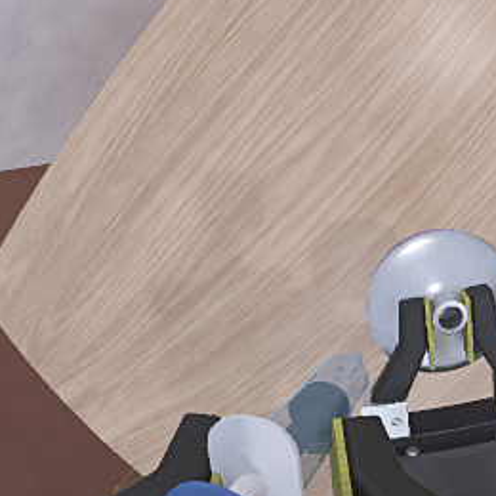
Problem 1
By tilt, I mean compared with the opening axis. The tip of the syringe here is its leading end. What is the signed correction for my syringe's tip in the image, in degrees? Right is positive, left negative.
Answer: -8°

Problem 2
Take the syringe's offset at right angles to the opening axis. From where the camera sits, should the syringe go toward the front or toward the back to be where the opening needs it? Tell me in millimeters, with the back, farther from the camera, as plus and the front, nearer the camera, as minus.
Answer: -7.8 mm

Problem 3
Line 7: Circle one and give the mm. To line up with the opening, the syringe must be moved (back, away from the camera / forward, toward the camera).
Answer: Forward, toward the camera, 7.8 mm

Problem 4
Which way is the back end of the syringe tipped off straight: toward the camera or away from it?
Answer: The back end is tipped away from the camera.

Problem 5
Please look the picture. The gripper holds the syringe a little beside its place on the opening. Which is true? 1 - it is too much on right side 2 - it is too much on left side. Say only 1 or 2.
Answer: 2
